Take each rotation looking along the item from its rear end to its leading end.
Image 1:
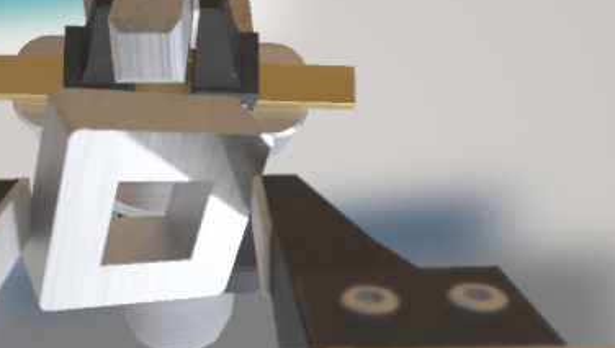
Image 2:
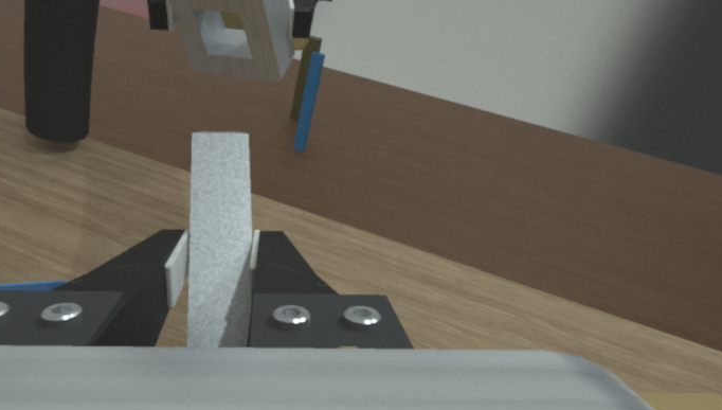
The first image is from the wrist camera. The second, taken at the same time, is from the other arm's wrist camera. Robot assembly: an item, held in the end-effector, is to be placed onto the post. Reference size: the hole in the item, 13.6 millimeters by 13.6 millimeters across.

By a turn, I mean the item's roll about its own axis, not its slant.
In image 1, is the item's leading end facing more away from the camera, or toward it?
Away
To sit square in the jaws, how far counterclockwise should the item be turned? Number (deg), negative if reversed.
16.5
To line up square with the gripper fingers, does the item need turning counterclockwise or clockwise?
Counterclockwise
